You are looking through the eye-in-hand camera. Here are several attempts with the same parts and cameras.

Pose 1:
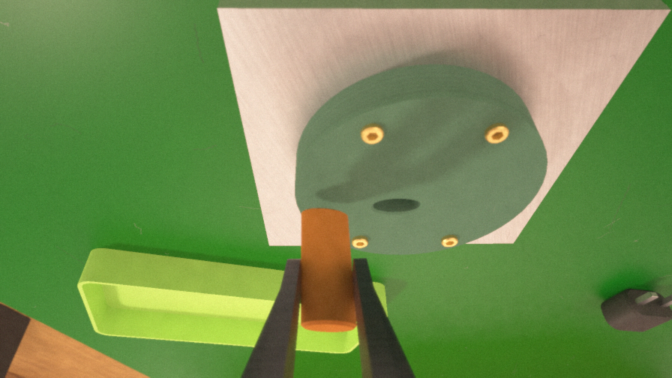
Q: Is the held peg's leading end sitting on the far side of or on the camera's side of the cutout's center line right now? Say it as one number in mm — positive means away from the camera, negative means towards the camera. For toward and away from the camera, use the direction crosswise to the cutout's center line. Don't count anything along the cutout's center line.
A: -7
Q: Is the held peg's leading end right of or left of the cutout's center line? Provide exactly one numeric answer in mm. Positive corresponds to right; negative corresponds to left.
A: -26
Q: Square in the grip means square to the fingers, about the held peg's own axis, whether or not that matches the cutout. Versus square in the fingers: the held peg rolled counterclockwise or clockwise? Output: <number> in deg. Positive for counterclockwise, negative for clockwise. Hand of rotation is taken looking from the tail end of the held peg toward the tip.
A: -13
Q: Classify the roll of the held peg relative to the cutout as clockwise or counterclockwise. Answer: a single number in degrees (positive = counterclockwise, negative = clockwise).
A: -13
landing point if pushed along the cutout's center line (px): (324, 200)

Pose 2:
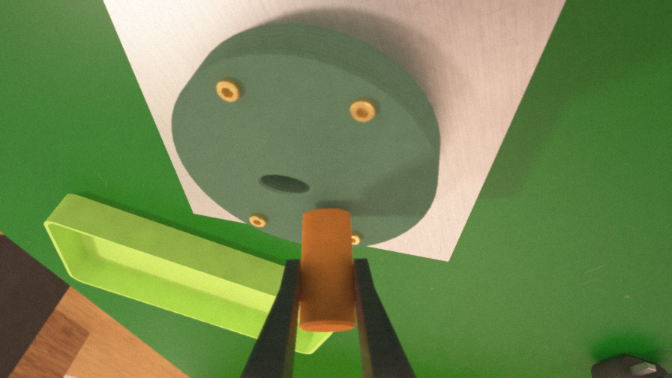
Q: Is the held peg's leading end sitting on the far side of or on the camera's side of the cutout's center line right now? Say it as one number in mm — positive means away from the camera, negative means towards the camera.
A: 5
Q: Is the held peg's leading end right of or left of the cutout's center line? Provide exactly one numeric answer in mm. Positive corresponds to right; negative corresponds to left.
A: 17
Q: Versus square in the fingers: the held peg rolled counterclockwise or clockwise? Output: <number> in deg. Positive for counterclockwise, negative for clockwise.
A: 2
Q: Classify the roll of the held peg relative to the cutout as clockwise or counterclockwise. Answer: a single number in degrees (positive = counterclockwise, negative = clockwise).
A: 2
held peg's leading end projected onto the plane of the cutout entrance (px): (327, 209)

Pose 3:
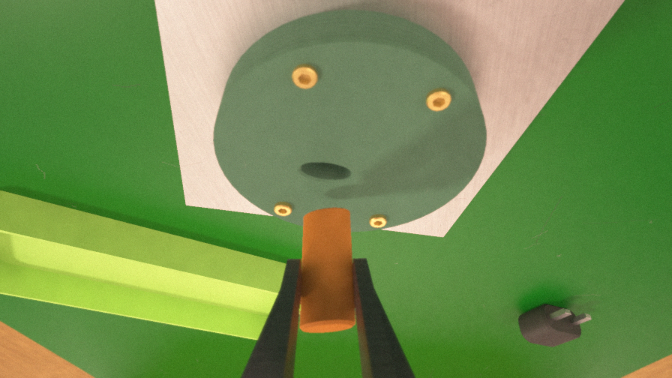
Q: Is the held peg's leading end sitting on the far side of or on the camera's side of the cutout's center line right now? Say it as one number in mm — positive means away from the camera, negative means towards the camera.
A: 12
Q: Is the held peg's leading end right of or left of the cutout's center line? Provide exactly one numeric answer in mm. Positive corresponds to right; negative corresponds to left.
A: 1
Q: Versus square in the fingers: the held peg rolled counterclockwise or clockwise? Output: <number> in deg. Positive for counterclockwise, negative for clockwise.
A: 13
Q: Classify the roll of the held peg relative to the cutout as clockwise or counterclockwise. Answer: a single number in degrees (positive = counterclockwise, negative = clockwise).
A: 24
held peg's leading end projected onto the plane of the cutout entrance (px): (327, 194)

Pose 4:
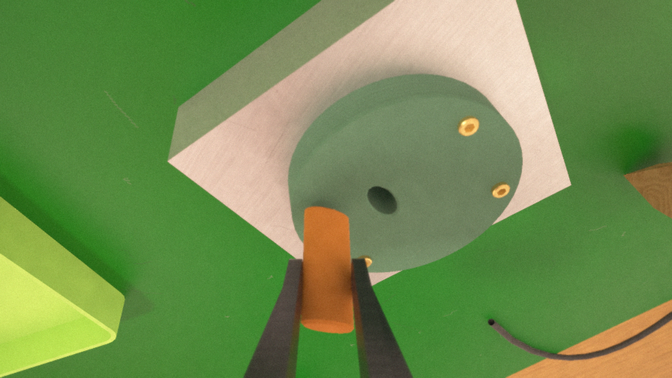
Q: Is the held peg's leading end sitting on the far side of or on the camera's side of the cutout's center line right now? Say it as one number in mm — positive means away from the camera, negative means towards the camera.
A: -6
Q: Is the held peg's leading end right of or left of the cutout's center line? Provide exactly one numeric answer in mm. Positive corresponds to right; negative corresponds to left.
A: -20
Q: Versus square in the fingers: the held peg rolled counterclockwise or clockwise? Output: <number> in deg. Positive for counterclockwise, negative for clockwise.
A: -25
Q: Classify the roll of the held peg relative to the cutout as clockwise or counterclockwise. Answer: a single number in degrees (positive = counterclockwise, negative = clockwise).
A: 32
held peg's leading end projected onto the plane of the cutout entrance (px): (325, 205)

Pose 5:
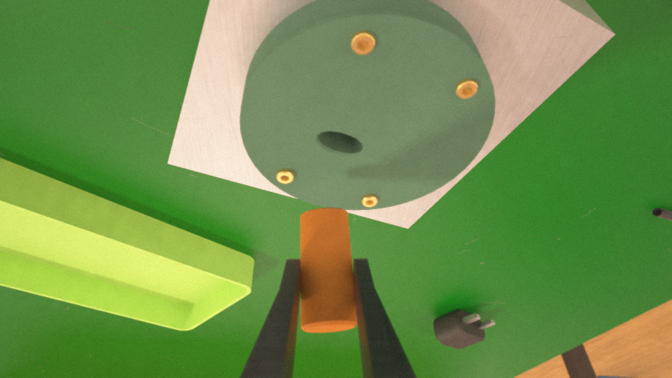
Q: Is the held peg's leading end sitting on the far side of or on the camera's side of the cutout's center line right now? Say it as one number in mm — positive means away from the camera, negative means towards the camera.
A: 14
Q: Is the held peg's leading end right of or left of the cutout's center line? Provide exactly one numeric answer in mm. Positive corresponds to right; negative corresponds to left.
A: -7
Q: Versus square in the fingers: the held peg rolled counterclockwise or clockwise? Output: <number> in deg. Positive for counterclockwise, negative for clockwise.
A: 5
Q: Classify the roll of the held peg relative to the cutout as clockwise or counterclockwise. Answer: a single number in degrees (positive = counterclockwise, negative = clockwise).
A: 31
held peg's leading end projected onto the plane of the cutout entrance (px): (322, 171)

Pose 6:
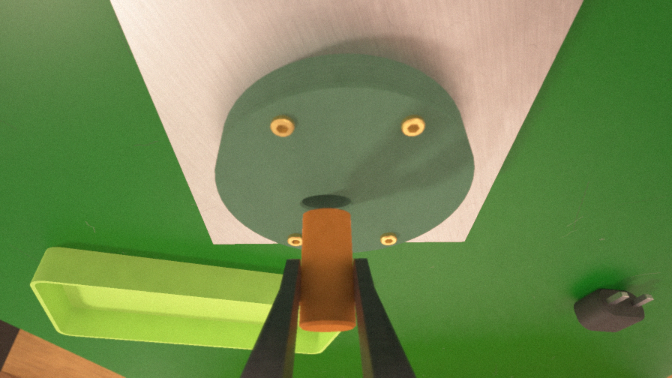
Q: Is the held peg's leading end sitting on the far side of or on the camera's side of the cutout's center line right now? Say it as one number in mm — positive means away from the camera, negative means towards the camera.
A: 0
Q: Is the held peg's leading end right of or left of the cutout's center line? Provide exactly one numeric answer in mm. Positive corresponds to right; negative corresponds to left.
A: 0
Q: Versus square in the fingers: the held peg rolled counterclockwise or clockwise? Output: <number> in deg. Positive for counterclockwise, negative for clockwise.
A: 0
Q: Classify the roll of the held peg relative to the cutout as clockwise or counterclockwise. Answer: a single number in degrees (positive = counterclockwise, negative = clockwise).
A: 0
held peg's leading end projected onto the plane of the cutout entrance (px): (326, 203)

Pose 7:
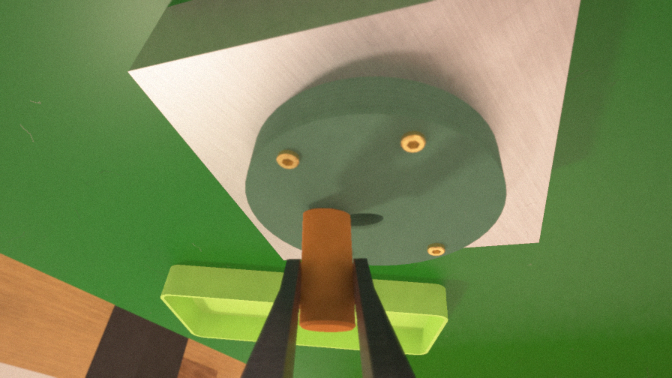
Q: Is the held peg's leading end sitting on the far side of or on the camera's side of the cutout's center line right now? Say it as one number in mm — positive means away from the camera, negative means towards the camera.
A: -5
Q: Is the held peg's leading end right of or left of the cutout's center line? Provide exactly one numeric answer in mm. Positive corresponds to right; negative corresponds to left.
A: -12
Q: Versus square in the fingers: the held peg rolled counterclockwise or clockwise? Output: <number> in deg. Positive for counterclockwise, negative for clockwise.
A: -7
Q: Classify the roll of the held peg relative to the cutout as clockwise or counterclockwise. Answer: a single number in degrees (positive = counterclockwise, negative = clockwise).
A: -25
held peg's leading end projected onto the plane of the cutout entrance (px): (327, 211)

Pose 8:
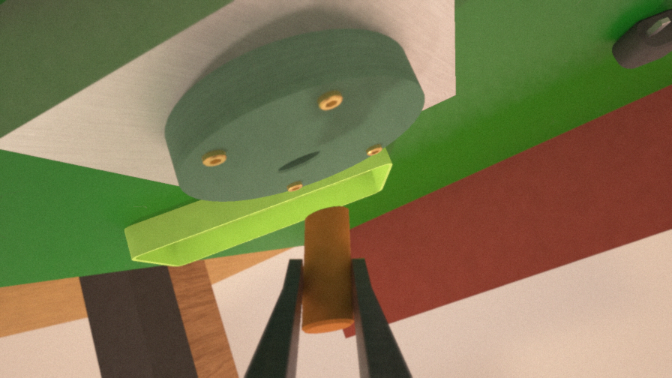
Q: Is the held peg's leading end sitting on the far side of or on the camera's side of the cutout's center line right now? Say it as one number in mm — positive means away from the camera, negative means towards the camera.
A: -2
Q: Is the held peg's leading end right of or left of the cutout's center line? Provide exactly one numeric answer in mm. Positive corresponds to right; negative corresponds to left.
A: 3
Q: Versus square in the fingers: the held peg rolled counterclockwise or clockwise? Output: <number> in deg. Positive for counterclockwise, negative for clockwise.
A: 27
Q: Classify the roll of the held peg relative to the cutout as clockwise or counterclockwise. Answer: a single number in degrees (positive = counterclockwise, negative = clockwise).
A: 4
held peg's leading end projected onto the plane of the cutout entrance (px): (305, 158)
